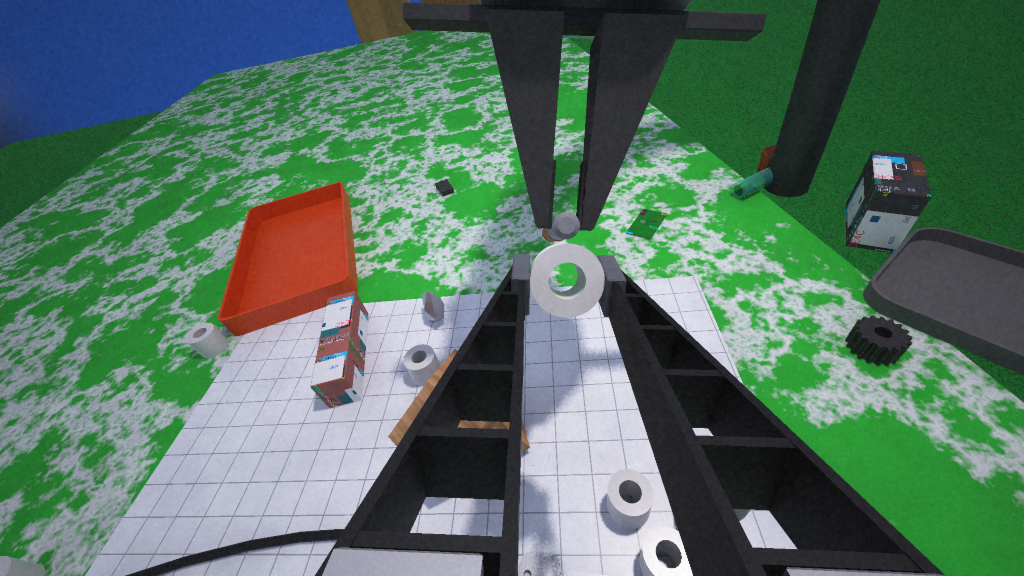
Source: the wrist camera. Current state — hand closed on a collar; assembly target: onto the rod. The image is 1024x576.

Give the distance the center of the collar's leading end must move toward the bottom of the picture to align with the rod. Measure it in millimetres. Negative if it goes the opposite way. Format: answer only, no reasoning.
-18.5
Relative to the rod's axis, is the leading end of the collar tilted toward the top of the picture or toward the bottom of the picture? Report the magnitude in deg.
0.0°
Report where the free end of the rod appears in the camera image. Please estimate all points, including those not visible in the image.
(566, 225)
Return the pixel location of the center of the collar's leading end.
(561, 275)
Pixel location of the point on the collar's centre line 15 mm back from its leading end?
(565, 279)
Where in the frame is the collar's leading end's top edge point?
(562, 243)
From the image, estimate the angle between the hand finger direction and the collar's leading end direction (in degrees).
19.4
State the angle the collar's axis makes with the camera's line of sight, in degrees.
6.6
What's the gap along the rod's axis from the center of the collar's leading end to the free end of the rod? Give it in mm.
Hard to tell from nearly end-on: probably 12 to 29 mm. A side view would help.
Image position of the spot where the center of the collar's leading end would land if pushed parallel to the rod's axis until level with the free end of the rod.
(558, 272)
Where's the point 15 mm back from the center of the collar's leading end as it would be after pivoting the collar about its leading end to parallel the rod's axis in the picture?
(565, 279)
